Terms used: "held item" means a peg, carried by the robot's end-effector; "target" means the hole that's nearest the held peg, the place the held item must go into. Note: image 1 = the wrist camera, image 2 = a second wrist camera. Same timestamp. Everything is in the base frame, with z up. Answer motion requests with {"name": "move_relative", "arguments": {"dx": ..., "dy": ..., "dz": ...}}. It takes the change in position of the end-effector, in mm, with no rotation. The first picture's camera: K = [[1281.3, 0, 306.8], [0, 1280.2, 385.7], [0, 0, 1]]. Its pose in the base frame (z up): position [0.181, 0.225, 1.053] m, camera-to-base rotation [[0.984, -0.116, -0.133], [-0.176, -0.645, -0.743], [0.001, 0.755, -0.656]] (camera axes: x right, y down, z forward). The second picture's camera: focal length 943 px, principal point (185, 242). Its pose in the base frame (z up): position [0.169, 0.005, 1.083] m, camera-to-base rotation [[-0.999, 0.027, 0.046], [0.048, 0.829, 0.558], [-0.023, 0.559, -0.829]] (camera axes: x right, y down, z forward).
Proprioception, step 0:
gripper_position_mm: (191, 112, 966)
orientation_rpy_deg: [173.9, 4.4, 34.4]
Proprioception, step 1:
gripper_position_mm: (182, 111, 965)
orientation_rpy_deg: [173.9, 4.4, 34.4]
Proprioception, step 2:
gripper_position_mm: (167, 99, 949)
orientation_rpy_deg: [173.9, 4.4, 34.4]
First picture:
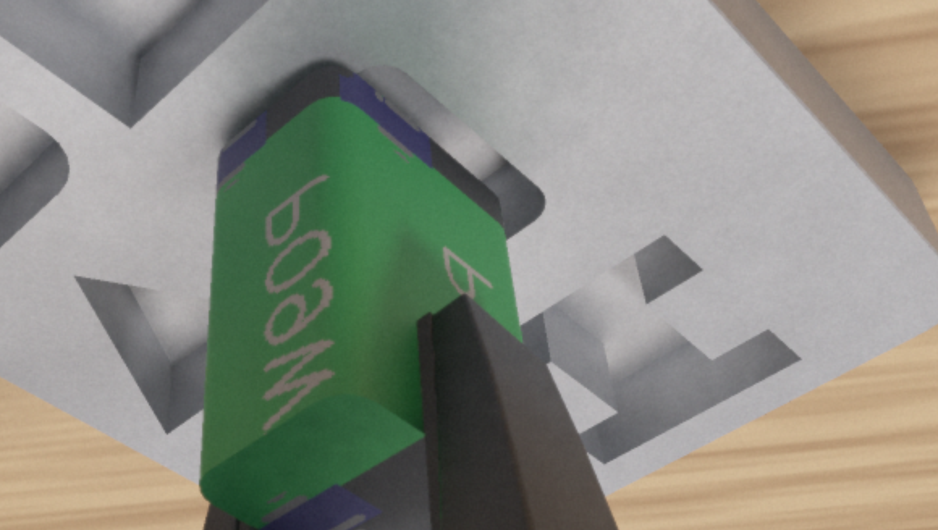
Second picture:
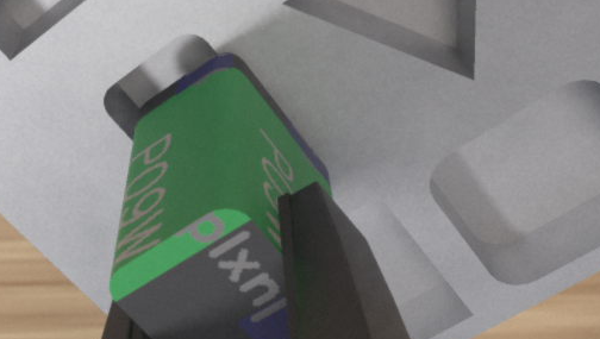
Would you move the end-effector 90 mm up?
{"name": "move_relative", "arguments": {"dx": 0, "dy": 0, "dz": 90}}
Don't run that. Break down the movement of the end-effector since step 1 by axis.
(-15, -12, -16)
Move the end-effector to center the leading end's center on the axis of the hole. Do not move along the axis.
{"name": "move_relative", "arguments": {"dx": 7, "dy": -3, "dz": 0}}
